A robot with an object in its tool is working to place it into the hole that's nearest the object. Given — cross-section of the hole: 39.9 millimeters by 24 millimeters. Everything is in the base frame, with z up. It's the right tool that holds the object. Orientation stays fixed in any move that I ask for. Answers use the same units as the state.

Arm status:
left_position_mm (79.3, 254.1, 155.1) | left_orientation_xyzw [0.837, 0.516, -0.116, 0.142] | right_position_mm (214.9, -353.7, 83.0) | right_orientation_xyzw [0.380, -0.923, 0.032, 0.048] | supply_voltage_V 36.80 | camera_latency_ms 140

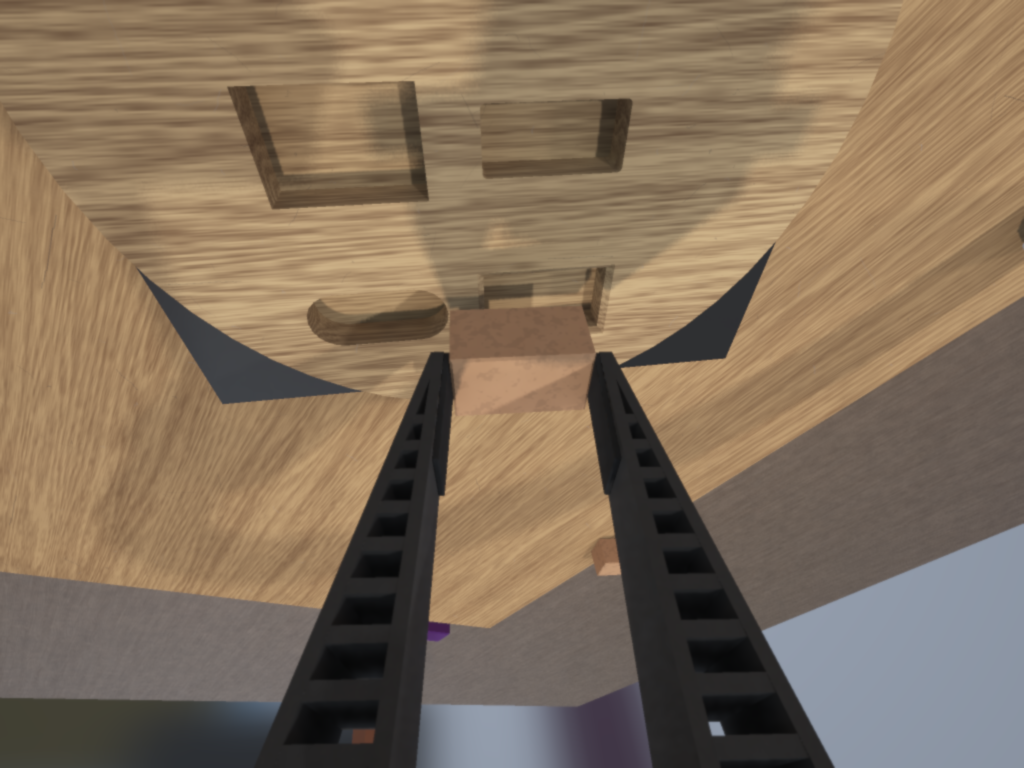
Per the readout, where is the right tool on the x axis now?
214.9 mm
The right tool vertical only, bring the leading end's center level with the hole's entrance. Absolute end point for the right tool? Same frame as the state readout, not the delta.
(214.9, -353.7, 70.0)
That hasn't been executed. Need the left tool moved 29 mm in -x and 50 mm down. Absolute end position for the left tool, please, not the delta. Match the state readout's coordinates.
(50.3, 254.1, 105.1)
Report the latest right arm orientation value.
[0.380, -0.923, 0.032, 0.048]
